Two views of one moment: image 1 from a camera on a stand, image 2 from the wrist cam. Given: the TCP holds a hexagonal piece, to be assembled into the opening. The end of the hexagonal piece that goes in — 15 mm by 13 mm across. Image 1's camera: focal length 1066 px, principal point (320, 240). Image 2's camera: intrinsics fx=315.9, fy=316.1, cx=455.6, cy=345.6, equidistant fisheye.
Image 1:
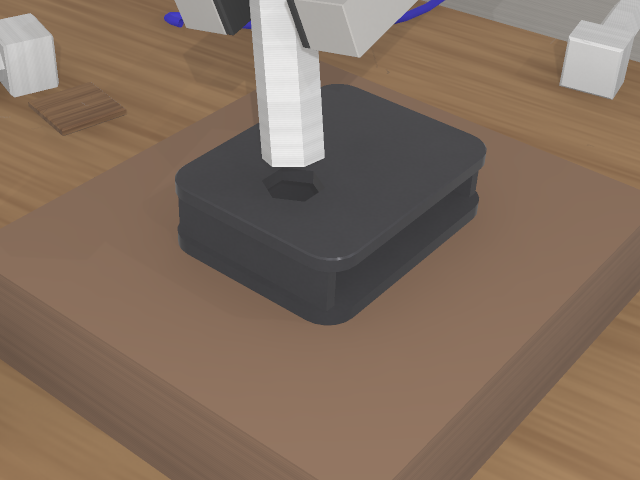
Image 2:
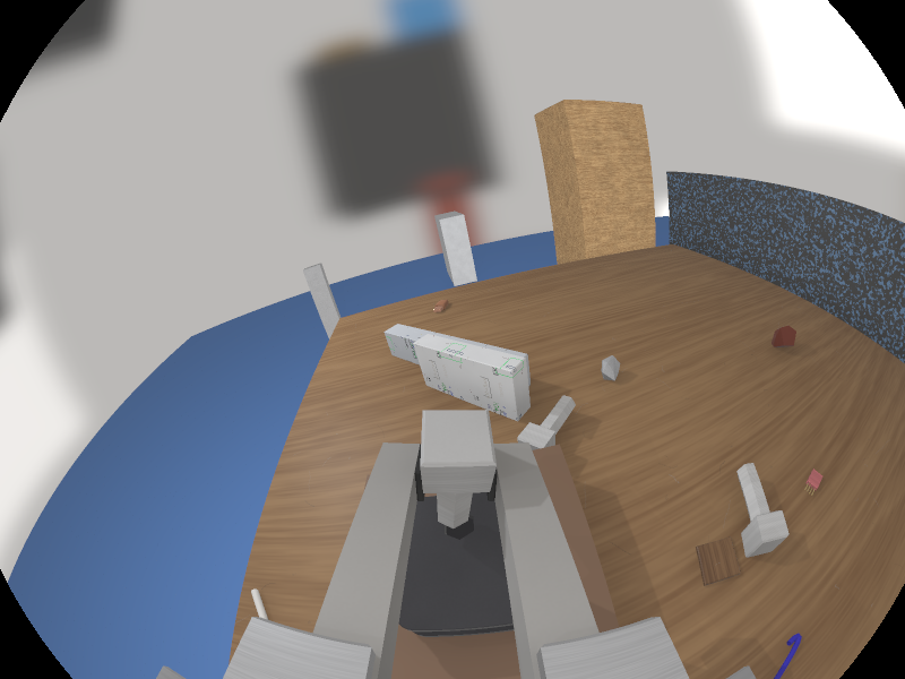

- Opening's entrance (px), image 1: (293, 184)
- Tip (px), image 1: (293, 158)
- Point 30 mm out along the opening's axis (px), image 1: (296, 73)
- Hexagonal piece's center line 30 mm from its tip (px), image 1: (284, 31)
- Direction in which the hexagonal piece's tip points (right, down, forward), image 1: [0.06, 0.92, 0.38]
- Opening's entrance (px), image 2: (459, 525)
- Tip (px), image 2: (452, 513)
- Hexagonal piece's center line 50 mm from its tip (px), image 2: (456, 452)
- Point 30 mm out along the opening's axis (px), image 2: (443, 490)
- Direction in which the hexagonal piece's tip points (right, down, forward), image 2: [-0.03, 0.80, 0.60]
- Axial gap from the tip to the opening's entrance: 8.7 mm
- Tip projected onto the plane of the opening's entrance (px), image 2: (456, 522)
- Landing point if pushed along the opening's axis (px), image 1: (292, 188)

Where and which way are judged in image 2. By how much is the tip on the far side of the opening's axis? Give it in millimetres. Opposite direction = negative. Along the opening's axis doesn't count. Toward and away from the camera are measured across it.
1.9

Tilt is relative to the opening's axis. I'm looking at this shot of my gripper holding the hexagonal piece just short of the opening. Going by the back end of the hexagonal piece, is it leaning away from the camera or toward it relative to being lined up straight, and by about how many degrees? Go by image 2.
Toward the camera, 12°

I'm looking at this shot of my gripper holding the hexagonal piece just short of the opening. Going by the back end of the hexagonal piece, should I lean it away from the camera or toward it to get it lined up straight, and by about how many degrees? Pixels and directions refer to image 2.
Away from the camera, 12°

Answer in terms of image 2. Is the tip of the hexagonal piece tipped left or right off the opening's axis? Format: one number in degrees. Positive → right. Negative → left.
-10

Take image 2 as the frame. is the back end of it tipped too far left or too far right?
right

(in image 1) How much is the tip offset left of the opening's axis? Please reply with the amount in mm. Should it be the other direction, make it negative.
0.2

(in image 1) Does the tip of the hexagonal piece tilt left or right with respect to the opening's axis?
Right

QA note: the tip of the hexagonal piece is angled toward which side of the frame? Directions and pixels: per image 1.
Right
